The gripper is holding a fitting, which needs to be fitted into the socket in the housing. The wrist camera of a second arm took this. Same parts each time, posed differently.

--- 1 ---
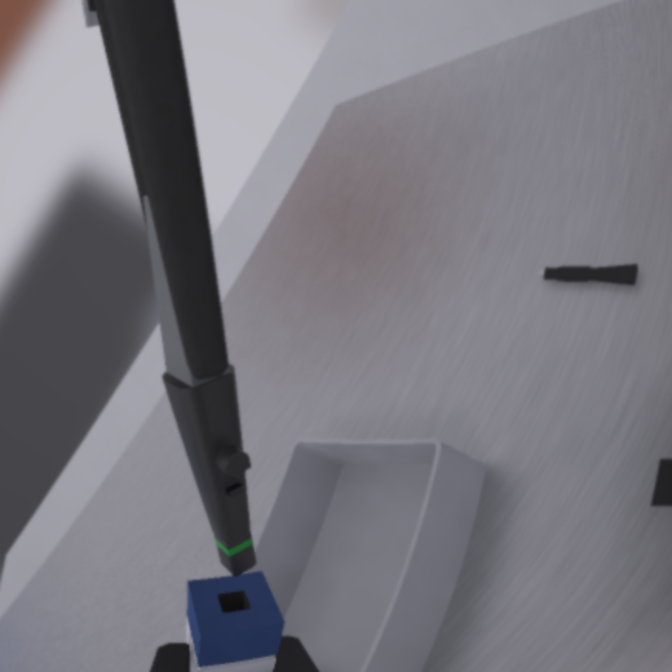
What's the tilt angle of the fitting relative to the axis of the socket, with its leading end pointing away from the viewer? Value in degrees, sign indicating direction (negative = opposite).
3.1

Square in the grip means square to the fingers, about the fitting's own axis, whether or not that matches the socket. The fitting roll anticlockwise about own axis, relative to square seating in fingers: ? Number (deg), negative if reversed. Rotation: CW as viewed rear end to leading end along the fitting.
18.4

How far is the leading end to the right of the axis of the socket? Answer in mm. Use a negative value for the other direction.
0.2

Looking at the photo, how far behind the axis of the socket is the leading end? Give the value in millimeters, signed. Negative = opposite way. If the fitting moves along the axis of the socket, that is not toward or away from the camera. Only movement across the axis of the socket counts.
2.9

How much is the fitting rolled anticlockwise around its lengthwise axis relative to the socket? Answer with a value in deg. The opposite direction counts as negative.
18.4

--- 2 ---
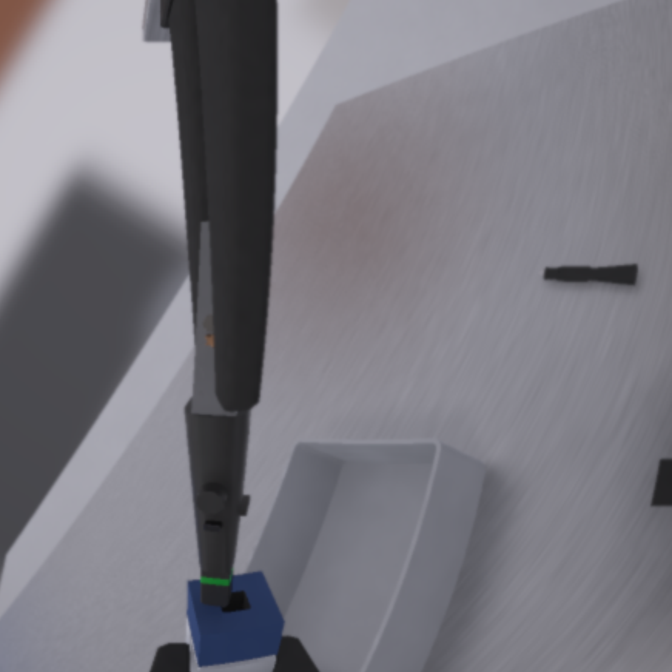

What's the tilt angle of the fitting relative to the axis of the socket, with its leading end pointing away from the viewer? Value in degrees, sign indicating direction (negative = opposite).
-1.9

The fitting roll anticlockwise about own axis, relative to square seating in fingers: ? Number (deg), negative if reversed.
-22.3

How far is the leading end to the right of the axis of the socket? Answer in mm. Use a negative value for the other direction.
-2.7

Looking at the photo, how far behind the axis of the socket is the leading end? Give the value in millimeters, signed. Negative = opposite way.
-0.6

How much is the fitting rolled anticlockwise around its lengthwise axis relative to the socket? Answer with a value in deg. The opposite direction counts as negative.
-22.3

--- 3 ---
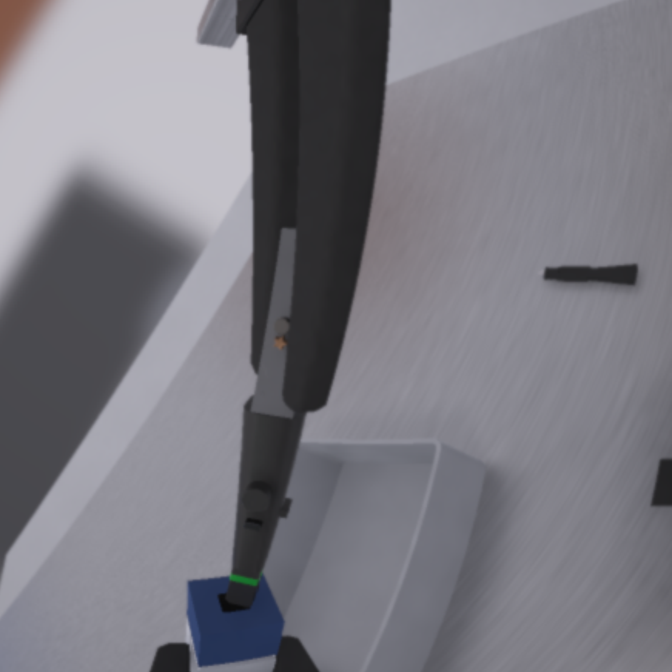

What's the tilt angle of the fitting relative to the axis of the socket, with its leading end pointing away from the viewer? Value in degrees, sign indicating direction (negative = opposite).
-3.2

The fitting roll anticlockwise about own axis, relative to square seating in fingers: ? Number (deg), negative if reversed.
-29.7

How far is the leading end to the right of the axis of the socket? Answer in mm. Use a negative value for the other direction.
1.1

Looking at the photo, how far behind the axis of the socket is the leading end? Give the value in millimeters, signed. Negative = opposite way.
0.5

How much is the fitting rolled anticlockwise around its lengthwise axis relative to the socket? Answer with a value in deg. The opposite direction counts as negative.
-29.7

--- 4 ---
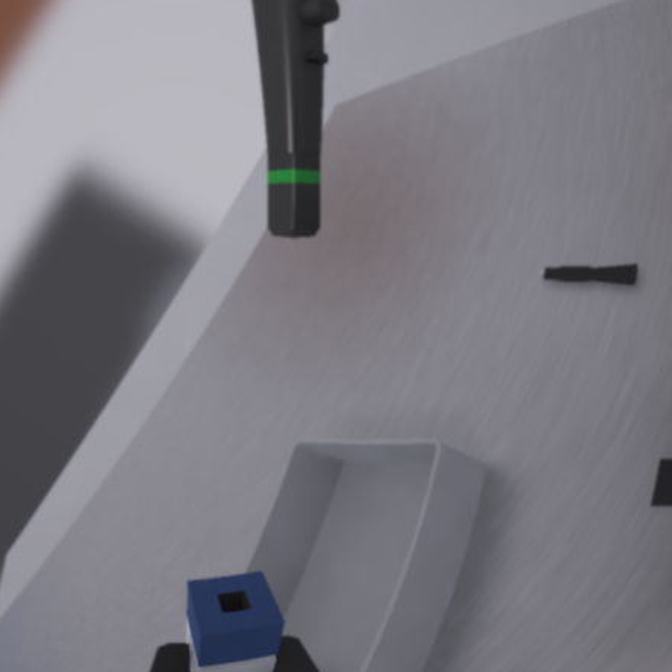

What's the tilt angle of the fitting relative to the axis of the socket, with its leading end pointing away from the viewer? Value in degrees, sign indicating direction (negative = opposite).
2.0

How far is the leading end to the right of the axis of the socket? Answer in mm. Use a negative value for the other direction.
4.3

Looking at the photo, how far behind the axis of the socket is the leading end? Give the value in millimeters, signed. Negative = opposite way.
-3.5

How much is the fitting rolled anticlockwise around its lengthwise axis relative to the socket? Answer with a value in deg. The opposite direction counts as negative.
23.1

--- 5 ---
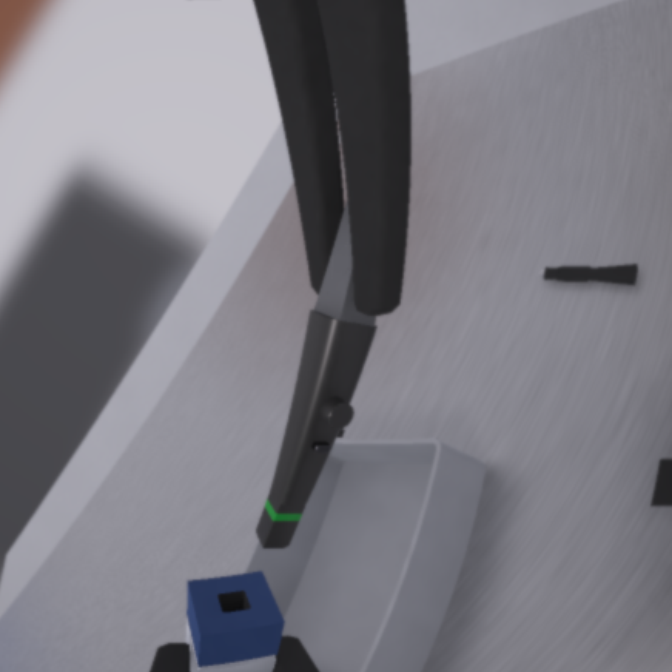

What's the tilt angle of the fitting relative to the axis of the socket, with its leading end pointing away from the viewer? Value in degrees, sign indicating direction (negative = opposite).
-5.6

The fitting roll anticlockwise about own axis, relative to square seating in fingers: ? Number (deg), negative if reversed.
-0.3

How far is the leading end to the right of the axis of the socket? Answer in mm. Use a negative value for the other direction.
4.3

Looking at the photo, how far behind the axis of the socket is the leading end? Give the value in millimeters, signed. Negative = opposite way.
2.2

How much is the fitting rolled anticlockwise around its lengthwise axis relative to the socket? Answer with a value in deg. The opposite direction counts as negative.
0.0

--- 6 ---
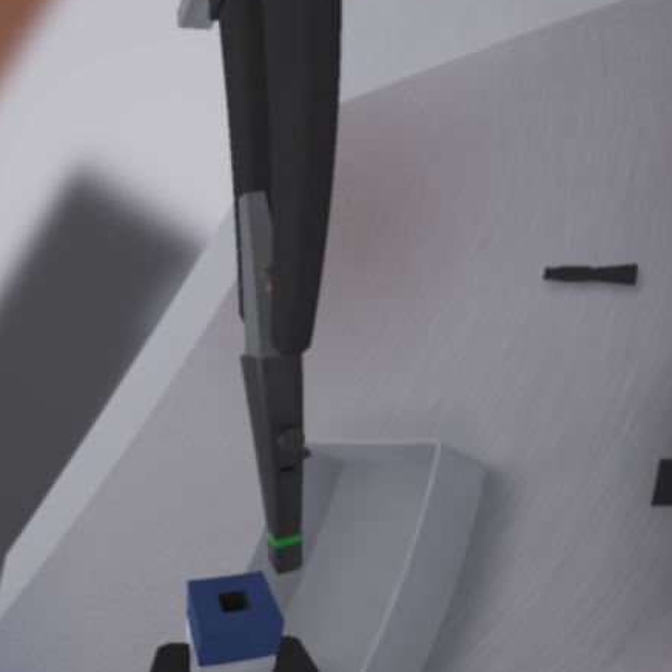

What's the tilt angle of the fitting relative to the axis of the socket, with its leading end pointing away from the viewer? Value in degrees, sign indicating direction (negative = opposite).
-9.8

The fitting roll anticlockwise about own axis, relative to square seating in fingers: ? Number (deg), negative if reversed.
0.5

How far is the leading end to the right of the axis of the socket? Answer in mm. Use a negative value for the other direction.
7.1

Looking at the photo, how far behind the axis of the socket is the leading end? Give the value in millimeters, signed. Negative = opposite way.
3.1

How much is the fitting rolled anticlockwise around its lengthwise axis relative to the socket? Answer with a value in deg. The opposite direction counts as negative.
0.2

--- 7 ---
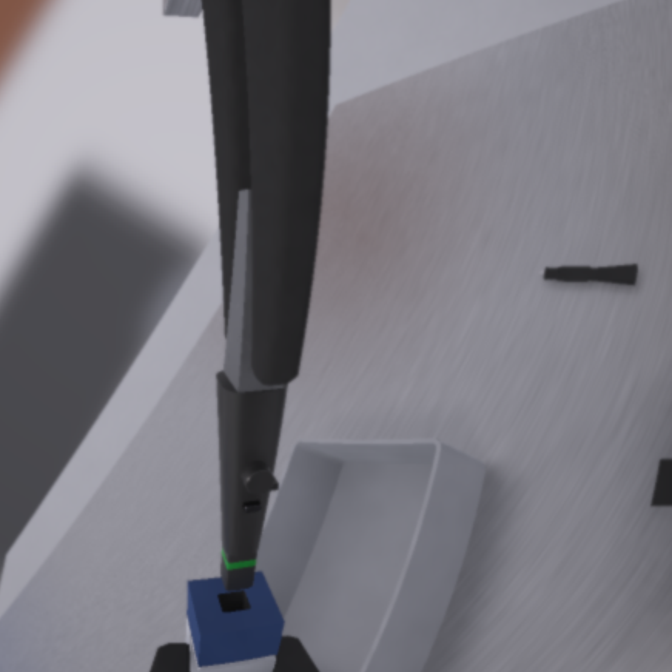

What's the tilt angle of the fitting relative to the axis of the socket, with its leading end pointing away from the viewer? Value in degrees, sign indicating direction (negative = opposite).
0.0

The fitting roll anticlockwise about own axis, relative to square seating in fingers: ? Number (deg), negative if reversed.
0.0

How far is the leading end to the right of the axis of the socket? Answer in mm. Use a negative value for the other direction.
0.0

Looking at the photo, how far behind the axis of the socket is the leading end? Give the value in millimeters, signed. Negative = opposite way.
0.0

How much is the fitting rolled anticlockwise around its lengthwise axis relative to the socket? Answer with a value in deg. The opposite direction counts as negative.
0.0

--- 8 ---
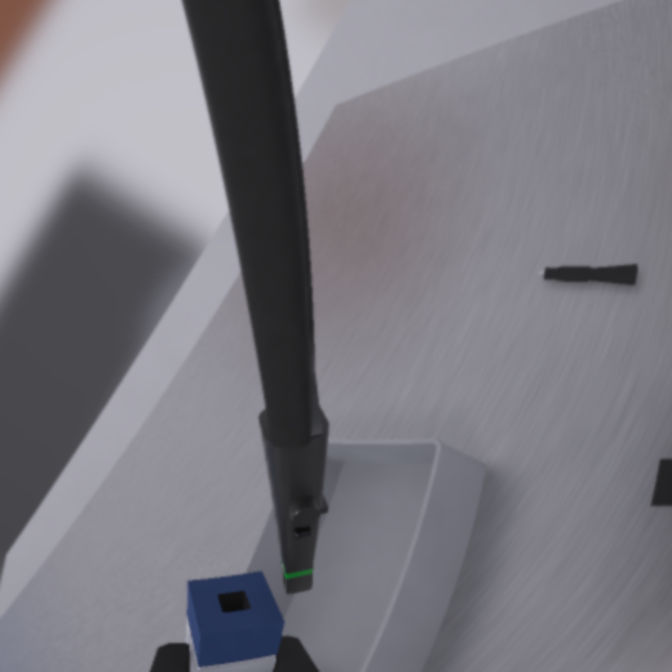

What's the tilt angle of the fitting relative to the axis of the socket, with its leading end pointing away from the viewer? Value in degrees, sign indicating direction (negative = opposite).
9.3

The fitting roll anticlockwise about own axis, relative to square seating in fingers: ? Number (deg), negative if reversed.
17.1

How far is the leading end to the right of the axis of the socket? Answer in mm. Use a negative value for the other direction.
9.4

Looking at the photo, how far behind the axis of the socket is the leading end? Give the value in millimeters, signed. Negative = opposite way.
4.5

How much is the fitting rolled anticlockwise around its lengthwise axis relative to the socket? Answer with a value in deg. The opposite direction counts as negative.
-8.0
